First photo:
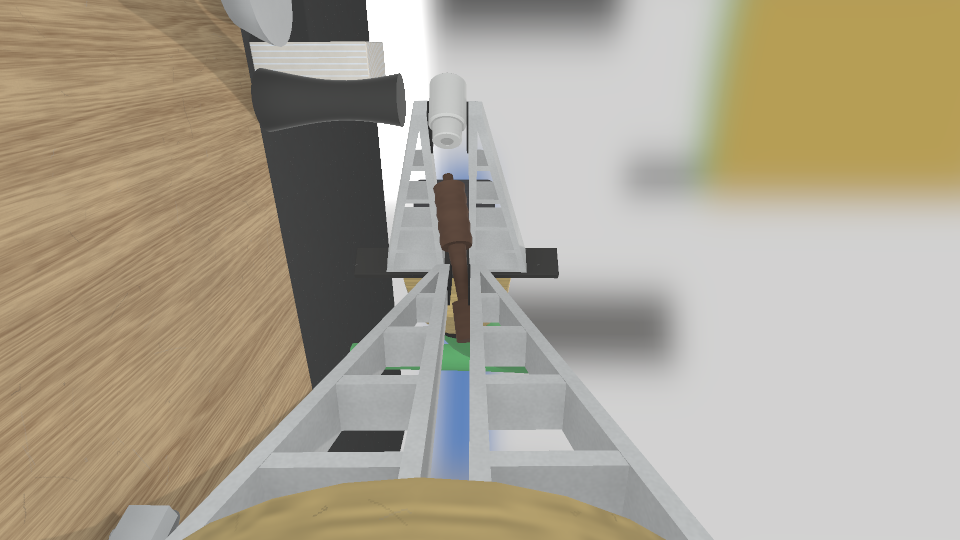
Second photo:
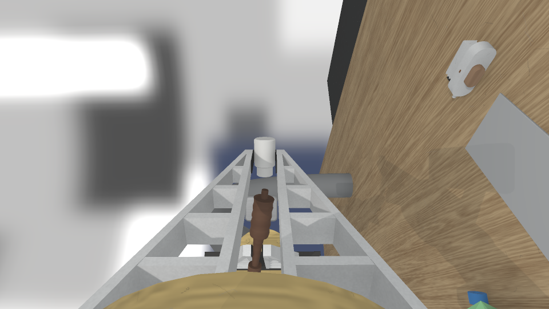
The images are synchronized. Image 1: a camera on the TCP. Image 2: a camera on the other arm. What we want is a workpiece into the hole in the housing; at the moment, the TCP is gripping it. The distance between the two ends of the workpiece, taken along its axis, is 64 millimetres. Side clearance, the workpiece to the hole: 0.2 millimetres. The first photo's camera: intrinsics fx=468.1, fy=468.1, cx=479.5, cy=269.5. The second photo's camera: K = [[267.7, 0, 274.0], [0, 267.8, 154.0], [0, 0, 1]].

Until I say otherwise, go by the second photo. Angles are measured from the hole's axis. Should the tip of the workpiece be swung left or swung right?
It should be swung left.
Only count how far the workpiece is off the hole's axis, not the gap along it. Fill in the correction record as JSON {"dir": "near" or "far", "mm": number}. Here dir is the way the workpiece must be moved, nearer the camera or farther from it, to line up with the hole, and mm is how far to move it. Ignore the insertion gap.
{"dir": "far", "mm": 19}
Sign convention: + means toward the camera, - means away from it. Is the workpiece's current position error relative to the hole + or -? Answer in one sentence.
The error is +.
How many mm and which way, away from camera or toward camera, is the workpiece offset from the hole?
19 mm toward the camera.
